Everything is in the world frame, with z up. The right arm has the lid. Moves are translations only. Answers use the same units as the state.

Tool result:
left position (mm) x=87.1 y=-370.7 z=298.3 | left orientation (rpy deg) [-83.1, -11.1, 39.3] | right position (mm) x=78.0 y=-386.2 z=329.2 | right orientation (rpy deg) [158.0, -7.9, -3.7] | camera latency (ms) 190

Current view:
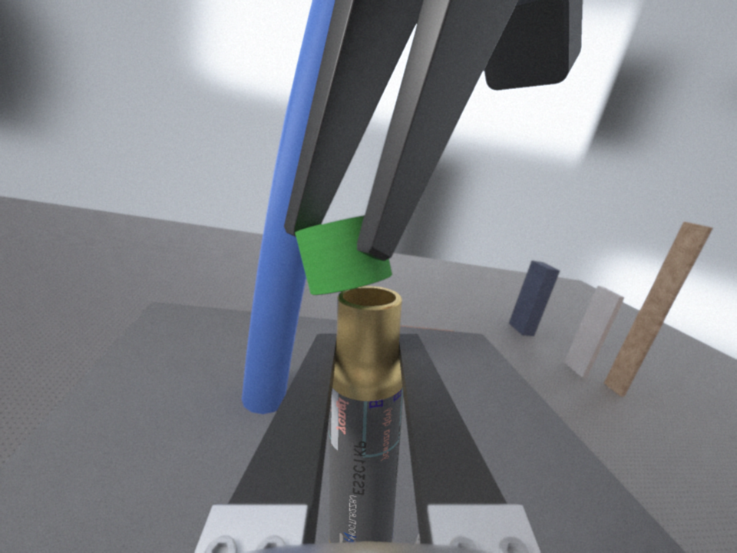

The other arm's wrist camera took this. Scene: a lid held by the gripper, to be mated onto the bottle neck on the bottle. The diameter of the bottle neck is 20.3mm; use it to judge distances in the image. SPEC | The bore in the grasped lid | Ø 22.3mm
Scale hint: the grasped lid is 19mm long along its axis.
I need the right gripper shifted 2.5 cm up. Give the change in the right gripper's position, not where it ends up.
x=0.0 y=0.0 z=25.0
